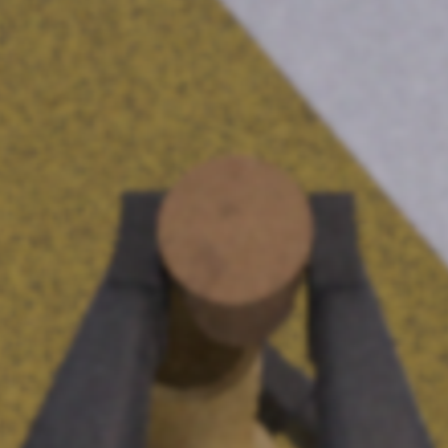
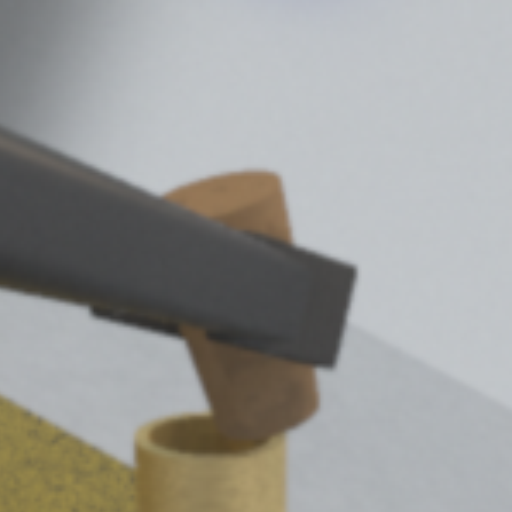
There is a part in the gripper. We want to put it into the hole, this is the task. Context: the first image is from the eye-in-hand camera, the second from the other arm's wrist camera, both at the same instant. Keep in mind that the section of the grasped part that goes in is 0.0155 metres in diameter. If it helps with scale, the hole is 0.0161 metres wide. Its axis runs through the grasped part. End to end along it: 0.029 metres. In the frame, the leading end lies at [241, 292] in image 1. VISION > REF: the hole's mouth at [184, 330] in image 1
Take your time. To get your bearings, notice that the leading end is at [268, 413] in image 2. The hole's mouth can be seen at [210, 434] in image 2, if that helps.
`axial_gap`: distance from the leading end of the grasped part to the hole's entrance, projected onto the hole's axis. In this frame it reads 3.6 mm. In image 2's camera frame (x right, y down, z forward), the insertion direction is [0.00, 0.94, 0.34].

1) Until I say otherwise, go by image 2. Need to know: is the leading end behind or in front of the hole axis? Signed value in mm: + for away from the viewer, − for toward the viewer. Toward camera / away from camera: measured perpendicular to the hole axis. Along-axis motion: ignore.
-3

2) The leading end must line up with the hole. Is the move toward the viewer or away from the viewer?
Away

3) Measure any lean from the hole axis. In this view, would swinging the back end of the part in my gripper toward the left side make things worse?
Yes

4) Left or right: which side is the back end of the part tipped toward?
Left

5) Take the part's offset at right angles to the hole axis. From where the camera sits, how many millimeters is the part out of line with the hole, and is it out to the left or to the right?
7 mm, to the right

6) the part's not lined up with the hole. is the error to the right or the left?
to the right

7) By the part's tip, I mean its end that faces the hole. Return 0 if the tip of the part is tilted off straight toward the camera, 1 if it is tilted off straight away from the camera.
1

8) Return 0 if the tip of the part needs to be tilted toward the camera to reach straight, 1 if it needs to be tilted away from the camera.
0

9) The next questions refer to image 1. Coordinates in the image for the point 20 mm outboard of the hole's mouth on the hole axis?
[185, 247]

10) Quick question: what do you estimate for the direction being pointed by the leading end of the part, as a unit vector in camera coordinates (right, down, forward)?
[0.00, 0.37, 0.93]

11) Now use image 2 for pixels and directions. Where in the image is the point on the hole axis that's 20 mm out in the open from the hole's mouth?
[208, 279]

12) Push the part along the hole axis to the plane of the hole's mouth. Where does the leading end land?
[267, 440]

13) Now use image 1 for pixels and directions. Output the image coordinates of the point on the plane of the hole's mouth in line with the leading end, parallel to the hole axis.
[240, 307]

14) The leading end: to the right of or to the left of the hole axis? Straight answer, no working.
Right

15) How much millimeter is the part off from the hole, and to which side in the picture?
7 mm to the right
